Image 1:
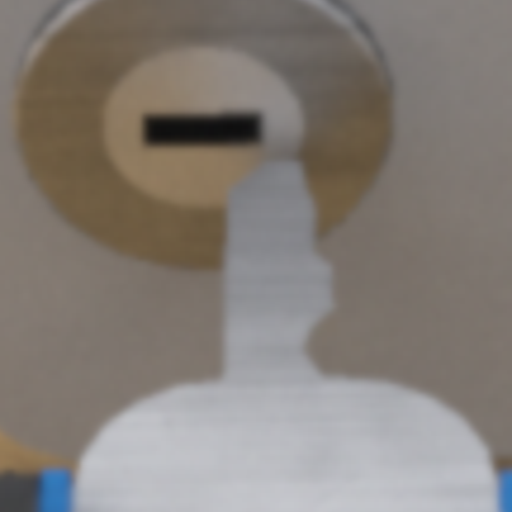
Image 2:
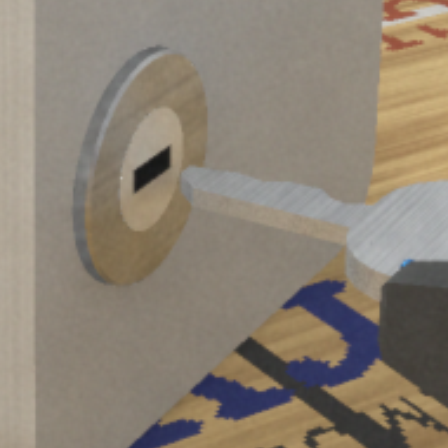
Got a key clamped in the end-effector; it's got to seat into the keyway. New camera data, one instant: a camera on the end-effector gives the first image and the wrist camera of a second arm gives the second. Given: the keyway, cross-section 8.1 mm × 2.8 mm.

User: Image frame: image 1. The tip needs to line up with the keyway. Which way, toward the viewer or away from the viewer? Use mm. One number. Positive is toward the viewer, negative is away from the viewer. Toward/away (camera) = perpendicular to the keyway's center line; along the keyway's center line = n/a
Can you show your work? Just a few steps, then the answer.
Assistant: Image 1: tip at (283,172), keyway at (202,129)
Image 2: tip at (185,178), keyway at (151,169)
Let g be the gap along the axis, d the offset away from image 1's camera, and s the offset to the right in image 1
s ≈ 5.4 mm
In image 1 it looks 2.7 mm out along the axis: 0.62 g + 0.78 d - 0.02 s = 2.7
In image 2 it looks 3.8 mm out along the axis: 0.89 g + 0.19 d + 0.4 s = 3.8
Solving: g = 1.3 mm, d = 2.6 mm
Answer: +2.6
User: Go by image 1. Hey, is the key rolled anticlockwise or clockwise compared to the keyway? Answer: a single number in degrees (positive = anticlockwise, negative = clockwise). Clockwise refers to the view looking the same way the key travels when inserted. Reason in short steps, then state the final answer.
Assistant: Across its tip, its midline runs from (266,173) to (299,172)
Matched to the keyway, that would run from (266,173) to (299,172)
So it's rolled about 0°
Answer: 0
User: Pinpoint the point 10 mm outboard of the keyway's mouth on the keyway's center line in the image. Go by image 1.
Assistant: (200,227)
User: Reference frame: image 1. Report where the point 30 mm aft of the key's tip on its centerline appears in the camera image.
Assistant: (284,496)
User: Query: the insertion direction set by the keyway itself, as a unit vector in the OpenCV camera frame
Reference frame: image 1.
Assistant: [0.02, -0.76, 0.65]
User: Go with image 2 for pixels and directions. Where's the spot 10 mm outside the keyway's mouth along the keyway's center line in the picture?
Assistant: (235,190)
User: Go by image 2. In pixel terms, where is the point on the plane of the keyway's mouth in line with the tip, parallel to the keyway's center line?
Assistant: (175,175)
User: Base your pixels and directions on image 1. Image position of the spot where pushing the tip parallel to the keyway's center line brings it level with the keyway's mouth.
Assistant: (283,161)
